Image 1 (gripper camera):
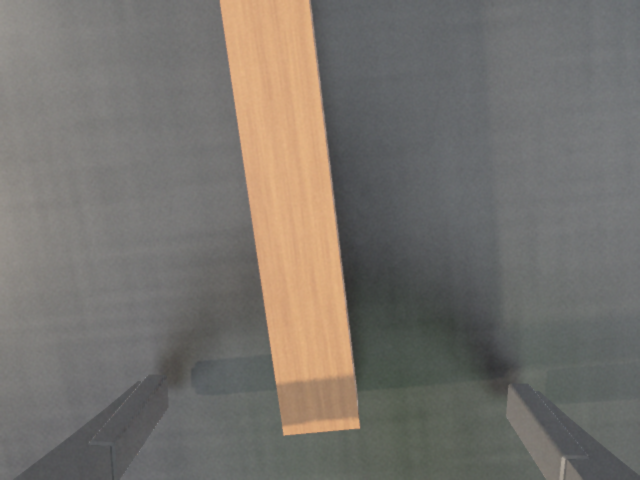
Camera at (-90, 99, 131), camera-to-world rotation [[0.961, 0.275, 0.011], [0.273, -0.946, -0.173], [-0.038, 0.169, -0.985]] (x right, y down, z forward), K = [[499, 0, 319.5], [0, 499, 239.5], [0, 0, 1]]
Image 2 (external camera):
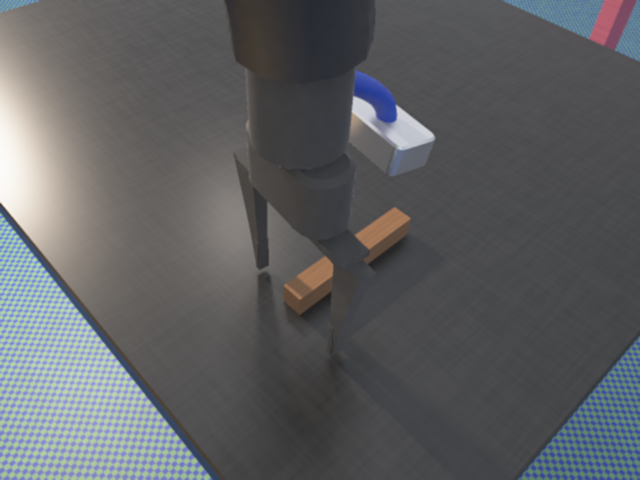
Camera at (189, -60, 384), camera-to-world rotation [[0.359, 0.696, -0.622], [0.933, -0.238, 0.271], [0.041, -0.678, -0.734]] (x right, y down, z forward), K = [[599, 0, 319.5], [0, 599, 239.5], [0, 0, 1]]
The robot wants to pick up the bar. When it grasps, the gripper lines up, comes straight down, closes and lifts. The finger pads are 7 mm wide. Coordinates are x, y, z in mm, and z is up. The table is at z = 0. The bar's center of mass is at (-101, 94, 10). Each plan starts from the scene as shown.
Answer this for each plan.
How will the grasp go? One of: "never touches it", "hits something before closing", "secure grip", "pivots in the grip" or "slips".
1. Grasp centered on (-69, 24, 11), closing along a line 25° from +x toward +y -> never touches it
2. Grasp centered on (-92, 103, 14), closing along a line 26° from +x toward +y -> secure grip
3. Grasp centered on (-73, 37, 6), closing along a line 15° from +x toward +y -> secure grip
